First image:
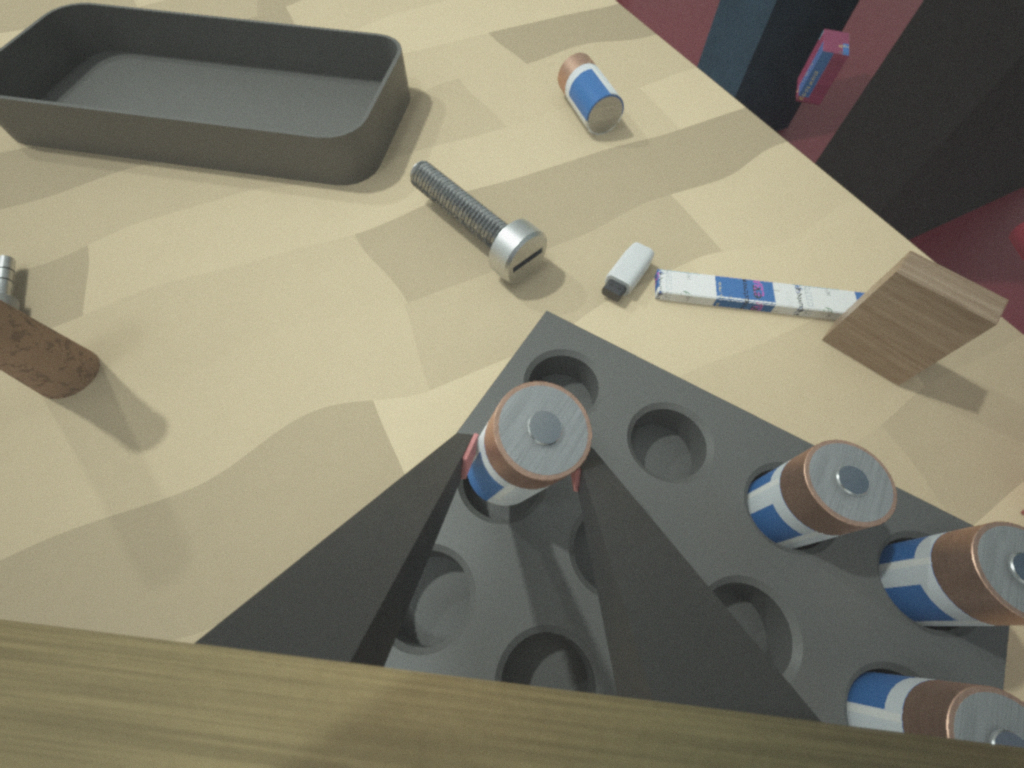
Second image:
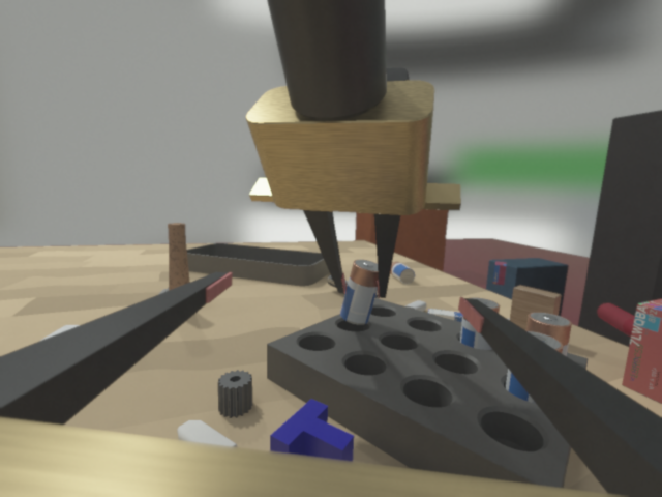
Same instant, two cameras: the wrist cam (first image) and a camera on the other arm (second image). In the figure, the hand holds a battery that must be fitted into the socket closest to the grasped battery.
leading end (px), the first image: (503, 468)
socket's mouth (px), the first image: (502, 477)
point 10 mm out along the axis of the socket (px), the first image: (502, 469)
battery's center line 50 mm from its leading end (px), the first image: (544, 428)
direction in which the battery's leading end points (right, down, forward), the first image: [-0.22, 0.37, 0.90]
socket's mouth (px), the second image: (353, 323)
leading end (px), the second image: (354, 316)
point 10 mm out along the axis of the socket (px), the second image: (353, 313)
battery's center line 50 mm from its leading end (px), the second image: (368, 265)
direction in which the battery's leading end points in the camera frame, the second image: [-0.22, 0.93, 0.29]
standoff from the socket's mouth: 5.9 mm
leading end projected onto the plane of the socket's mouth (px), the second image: (354, 323)
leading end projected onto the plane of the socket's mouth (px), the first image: (503, 473)
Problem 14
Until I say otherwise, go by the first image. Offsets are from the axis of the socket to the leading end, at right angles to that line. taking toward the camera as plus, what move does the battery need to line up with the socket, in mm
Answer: +1.7 mm
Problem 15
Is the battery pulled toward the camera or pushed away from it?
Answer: pushed
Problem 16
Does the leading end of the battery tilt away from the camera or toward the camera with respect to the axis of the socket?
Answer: away
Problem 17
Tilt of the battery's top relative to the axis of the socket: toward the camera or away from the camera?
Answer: toward
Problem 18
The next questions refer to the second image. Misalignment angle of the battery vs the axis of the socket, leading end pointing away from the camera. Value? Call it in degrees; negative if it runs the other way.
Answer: +7
